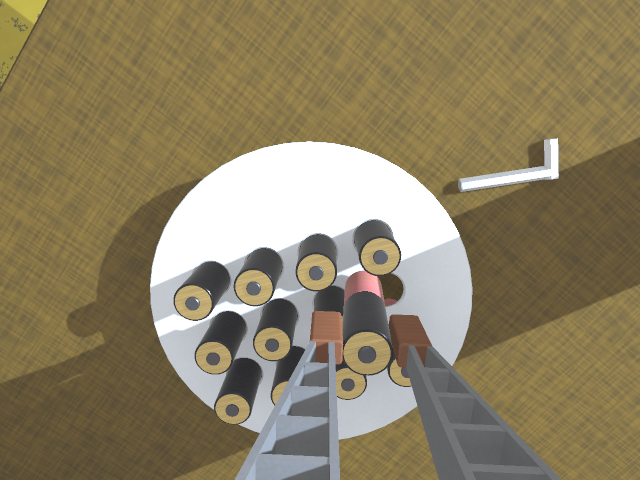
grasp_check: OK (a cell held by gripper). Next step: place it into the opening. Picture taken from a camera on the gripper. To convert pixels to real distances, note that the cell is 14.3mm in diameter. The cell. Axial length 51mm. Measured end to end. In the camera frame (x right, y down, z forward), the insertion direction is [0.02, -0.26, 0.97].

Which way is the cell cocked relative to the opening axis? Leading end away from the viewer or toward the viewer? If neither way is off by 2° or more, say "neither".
neither

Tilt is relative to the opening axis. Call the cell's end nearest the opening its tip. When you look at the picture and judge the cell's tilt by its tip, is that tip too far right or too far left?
The tip is too far right.

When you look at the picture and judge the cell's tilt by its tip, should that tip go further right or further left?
The tip should go further left.

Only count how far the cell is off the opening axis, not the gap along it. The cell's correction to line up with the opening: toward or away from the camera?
Away

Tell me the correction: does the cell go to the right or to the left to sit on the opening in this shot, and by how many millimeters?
To the right, 8.1 millimeters

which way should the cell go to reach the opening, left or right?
right
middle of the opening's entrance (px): (385, 290)
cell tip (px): (363, 287)
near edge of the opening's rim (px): (380, 274)
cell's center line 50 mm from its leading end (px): (366, 353)
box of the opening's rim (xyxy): [367, 273, 403, 307]
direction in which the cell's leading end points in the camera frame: [0.08, -0.25, 0.96]
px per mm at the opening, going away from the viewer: 2.3
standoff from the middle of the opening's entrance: 0.0054 m
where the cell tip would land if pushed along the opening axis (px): (362, 282)
